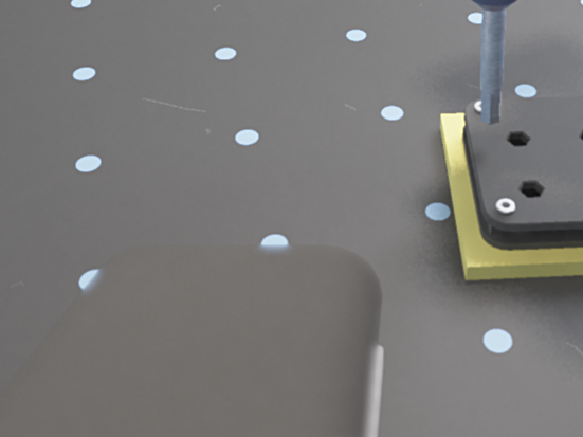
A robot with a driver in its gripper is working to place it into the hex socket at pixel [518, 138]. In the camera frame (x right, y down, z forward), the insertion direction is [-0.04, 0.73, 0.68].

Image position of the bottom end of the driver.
(490, 119)
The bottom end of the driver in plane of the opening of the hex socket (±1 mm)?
no
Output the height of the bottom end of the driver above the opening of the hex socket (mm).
7
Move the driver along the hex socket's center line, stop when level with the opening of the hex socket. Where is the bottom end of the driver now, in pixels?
(488, 139)
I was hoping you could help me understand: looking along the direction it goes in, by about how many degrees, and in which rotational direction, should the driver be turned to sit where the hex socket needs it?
16.4° clockwise
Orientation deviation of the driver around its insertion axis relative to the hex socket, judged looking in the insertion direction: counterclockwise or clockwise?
counterclockwise
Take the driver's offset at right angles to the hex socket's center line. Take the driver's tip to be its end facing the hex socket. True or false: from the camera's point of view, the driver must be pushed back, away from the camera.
True
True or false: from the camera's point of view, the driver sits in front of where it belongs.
True
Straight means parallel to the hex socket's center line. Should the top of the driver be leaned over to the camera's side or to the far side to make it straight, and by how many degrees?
To the camera's side, 3.1 degrees.
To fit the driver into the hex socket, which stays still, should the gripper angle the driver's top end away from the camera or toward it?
Angle the top end 3.1 degrees toward the camera.
